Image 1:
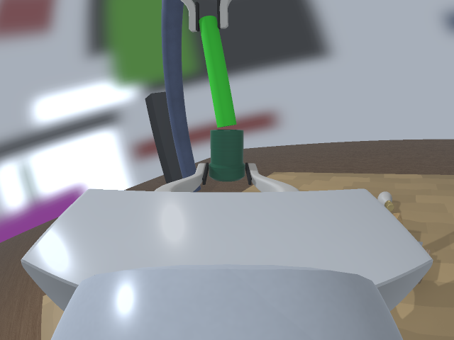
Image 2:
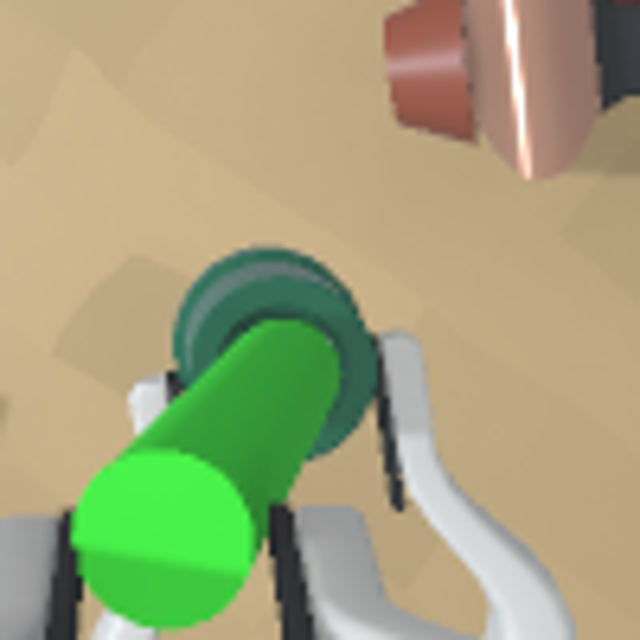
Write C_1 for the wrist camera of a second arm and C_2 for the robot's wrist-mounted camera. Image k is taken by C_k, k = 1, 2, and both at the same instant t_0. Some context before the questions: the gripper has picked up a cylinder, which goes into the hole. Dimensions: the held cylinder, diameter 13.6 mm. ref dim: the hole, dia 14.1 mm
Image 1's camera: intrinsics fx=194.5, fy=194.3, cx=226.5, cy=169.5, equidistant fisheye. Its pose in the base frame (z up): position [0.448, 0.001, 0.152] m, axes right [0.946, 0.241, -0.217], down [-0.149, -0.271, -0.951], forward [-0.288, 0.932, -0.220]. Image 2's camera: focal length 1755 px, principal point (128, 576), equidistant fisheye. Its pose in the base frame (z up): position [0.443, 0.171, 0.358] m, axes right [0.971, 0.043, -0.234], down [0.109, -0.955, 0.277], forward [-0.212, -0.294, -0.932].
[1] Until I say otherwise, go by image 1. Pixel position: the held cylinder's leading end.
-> (227, 126)
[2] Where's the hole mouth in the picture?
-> (227, 129)
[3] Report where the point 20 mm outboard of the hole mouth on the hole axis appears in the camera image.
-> (227, 101)
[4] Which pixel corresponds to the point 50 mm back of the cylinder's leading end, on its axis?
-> (215, 59)
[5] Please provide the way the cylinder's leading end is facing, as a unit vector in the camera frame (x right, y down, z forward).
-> [0.17, 0.96, 0.21]
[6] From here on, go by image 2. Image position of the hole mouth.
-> (282, 371)
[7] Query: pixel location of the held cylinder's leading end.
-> (284, 374)
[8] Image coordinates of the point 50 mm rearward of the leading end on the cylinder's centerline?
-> (227, 452)
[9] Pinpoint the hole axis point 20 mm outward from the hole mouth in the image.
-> (294, 396)
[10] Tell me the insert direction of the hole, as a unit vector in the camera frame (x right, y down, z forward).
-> [0.02, -0.25, 0.97]
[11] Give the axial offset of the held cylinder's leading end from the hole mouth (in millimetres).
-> 2.7 mm
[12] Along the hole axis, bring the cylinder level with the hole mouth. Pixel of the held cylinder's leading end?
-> (283, 371)
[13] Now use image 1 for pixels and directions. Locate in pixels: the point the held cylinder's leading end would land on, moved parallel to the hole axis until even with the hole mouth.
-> (227, 129)
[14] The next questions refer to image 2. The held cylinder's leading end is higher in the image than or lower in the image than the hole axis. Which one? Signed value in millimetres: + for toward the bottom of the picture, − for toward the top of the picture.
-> 0.0
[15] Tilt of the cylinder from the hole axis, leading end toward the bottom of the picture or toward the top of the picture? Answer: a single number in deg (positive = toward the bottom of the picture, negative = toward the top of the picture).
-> 0
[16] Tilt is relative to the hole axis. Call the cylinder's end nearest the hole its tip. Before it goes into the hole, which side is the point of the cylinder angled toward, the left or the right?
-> It's angled toward the right.
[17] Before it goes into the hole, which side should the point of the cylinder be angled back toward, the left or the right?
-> It should be angled back toward the left.
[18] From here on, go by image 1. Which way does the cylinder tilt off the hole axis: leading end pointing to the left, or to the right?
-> right
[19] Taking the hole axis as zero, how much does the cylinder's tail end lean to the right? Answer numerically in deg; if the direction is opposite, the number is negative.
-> -10
